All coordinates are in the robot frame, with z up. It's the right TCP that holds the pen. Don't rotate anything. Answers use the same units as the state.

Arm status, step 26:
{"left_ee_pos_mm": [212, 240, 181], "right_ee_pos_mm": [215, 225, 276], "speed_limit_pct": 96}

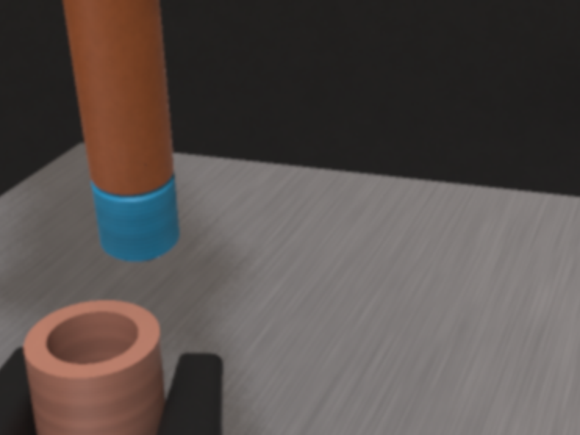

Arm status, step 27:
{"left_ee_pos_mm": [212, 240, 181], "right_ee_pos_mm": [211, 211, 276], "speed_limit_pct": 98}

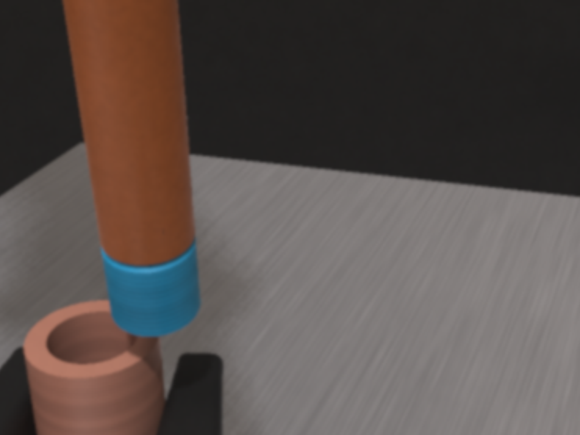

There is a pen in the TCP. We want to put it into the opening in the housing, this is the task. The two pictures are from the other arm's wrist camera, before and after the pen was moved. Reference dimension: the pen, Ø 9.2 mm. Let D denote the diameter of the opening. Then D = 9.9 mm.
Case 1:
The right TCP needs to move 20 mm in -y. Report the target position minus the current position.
[0, -20, 0]
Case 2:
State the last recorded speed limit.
98%
